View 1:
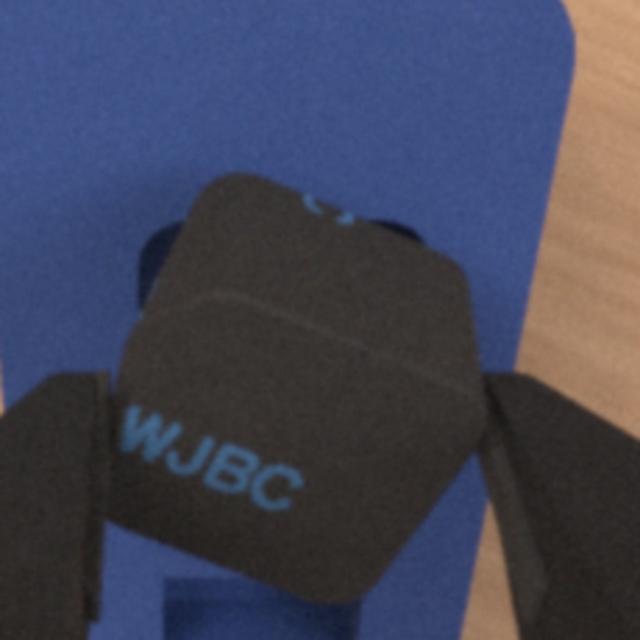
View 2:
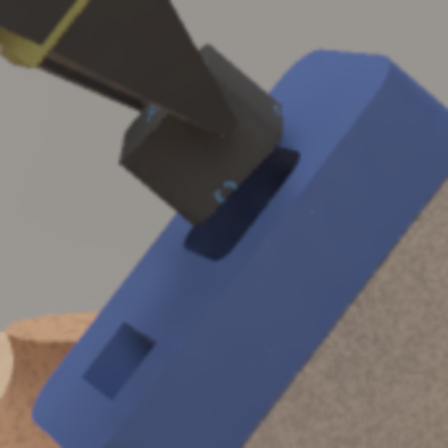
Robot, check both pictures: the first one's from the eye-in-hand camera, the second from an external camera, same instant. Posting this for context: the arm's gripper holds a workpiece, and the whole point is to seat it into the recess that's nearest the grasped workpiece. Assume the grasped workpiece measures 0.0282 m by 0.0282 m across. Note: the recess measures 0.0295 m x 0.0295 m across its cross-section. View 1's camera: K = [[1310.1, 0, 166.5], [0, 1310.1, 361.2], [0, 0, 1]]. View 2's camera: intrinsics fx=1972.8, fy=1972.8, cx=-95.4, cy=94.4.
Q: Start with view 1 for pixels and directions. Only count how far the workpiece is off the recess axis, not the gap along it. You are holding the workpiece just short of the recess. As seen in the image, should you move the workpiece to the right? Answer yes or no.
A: No

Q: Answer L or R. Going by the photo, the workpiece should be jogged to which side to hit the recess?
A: L

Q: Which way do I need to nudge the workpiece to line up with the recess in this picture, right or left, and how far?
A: Left, 1 mm

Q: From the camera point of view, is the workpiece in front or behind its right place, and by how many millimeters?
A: In front, 6 mm

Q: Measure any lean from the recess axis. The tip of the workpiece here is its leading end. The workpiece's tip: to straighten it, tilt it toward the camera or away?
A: Toward, by 3°.

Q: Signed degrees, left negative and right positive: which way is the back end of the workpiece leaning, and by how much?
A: -6°

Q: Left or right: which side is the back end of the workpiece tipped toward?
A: Left

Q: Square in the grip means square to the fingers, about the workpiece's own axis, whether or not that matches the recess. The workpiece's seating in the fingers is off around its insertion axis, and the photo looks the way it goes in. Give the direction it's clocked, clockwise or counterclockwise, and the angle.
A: clockwise, 22°

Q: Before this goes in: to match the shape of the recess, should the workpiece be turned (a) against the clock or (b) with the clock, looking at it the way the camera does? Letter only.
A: a

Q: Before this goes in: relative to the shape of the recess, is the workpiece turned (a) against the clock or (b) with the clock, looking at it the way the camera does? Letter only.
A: b

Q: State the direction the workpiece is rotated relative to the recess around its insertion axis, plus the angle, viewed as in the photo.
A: clockwise, 22°
